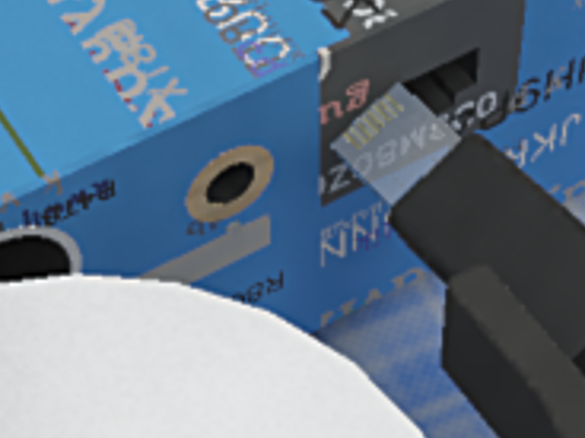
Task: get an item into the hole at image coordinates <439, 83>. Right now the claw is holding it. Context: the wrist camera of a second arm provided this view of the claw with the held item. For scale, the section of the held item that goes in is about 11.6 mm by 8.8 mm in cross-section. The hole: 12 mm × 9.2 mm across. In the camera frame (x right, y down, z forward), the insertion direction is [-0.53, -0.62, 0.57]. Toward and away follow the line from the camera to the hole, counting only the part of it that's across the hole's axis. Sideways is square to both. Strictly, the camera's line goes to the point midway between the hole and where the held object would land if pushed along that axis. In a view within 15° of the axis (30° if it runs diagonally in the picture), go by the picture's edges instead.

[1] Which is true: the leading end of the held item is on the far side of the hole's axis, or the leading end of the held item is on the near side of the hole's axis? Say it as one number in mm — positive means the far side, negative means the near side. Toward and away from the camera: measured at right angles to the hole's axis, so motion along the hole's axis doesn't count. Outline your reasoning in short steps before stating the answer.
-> Leading end at (373, 125), hole at (439, 83)
Gap along the axis ≈ 1.5 mm
Pushed straight in, it lands at (366, 117)
Its miss has a component of 23.4 px to the near side
Scale that way ≈ 4.32 px/mm
Offset = 23.4 / 4.32 = 5.4 mm
So: -5.4

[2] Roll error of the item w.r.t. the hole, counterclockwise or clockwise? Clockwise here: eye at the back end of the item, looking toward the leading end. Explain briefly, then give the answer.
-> Across its leading end, its midline runs from (339, 157) to (406, 94)
Matched to the hole, that would run from (334, 145) to (410, 106)
So it's rolled about 24° counterclockwise
So: counterclockwise

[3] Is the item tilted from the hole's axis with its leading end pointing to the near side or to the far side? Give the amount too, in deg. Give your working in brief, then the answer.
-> If it were straight, the item would be seen about 57° from end-on
It's seen about 51° from end-on
Its back end leans 57 - 51 = 6° to the near side, so its leading end points to the far side
So: 6° to the far side

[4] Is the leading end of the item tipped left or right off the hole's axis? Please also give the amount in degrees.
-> 5° left
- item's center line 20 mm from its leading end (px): (469, 215)
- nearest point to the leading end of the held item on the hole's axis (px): (446, 91)
